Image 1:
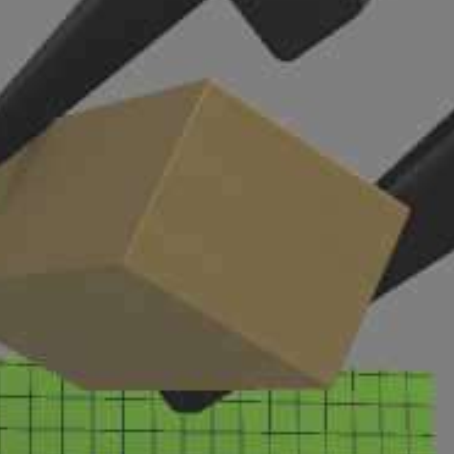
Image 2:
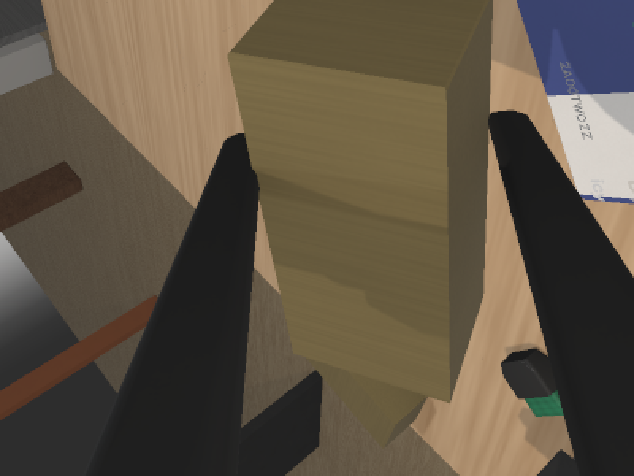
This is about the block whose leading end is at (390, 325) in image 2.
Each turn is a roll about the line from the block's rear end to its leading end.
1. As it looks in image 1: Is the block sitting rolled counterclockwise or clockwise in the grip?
counterclockwise
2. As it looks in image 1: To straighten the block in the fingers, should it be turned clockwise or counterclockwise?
clockwise
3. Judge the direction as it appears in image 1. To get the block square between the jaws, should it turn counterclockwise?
no
